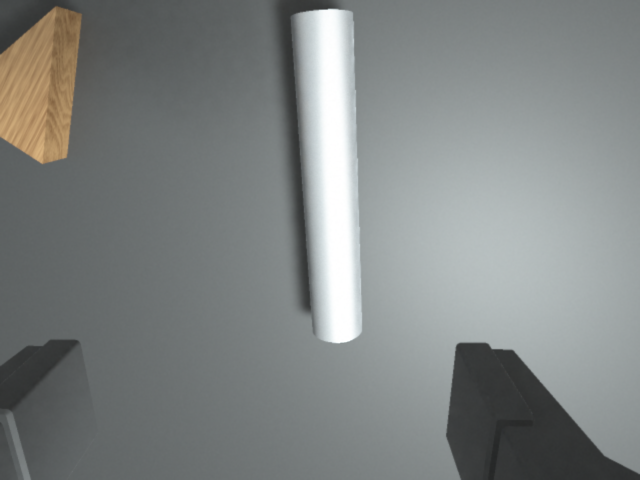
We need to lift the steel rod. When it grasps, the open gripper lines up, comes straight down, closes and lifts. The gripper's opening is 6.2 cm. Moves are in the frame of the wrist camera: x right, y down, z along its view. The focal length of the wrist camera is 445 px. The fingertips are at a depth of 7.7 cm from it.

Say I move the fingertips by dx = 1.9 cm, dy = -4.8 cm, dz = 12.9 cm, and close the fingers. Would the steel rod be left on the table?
No

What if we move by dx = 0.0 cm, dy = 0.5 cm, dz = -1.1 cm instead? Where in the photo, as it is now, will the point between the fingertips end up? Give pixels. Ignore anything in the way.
(261, 444)

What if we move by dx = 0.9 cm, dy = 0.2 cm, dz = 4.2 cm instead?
(319, 344)

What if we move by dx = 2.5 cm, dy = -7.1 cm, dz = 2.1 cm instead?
(395, 35)
